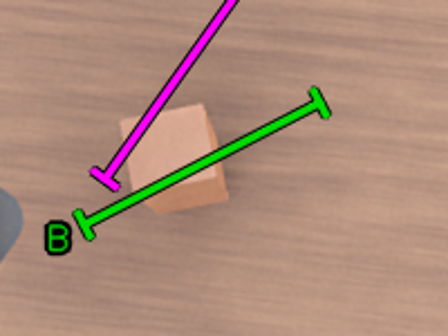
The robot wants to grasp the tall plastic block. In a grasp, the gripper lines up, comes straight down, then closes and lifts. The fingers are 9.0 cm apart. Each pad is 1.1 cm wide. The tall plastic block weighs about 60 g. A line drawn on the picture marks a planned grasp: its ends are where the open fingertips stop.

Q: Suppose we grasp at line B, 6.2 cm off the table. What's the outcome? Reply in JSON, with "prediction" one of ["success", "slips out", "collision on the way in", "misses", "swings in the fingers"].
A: {"prediction": "success"}
